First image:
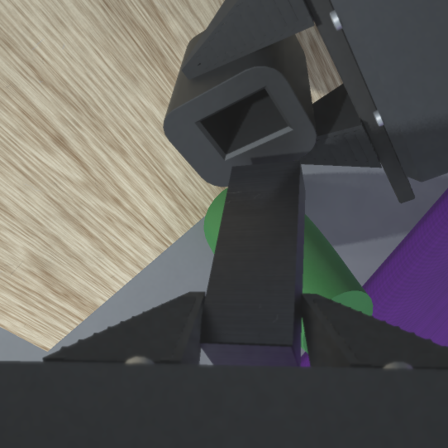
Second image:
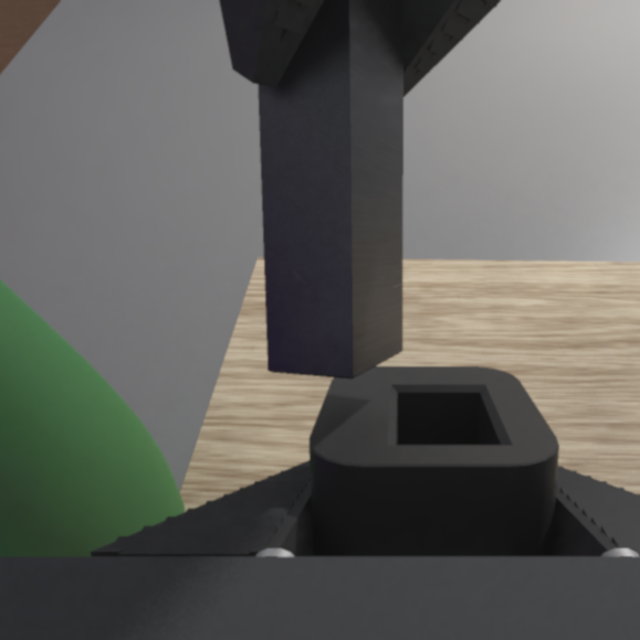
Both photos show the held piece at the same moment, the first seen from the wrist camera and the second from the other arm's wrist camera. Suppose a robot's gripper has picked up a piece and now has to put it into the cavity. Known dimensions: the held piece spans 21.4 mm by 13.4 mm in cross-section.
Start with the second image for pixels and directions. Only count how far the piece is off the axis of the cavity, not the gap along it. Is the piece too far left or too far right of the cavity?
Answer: left
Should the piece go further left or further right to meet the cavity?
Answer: right
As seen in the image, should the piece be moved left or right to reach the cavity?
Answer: Right
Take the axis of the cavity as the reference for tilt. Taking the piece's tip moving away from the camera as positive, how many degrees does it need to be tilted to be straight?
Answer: 5°
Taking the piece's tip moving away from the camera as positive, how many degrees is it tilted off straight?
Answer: -5°
